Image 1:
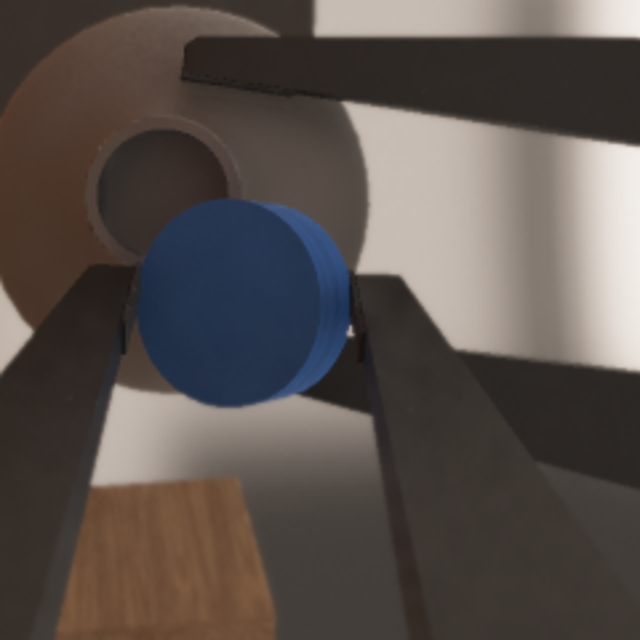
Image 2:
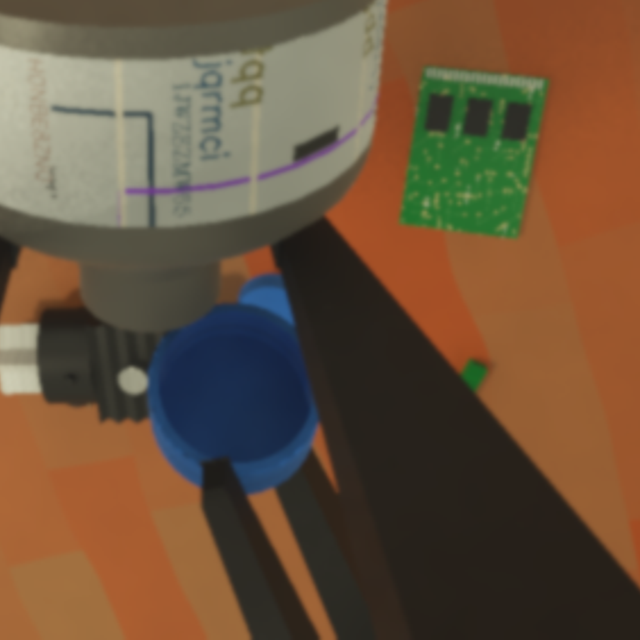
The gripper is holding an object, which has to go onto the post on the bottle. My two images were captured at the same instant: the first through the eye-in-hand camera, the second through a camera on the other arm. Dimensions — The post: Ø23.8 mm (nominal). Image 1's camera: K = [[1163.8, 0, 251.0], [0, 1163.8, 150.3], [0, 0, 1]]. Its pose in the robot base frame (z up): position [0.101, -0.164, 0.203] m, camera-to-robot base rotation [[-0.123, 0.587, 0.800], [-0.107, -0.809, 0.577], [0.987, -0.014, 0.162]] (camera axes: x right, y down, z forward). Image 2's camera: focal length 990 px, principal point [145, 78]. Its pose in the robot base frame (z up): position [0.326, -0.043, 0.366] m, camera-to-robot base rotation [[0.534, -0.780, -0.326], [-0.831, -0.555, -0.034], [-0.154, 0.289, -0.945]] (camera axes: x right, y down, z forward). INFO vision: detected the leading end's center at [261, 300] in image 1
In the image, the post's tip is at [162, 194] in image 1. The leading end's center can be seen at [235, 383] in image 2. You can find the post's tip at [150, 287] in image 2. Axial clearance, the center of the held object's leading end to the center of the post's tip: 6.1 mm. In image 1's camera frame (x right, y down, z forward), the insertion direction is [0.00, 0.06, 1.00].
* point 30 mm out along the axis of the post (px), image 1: [145, 188]
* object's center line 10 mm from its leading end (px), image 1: [229, 302]
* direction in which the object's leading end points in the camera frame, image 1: [0.44, 0.10, 0.89]
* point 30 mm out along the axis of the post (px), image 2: [152, 420]
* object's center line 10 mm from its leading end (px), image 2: [233, 405]
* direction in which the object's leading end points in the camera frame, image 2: [-0.03, -0.61, -0.79]
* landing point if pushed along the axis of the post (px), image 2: [236, 353]
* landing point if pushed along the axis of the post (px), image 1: [261, 298]

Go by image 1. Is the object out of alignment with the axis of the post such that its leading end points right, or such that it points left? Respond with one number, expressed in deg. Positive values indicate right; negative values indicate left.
+26

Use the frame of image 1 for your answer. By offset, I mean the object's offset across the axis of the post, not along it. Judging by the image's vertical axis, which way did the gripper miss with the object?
Down

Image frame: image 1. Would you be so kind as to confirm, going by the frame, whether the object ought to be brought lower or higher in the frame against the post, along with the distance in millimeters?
Higher, 15.2 mm

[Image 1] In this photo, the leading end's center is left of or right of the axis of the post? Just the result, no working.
right
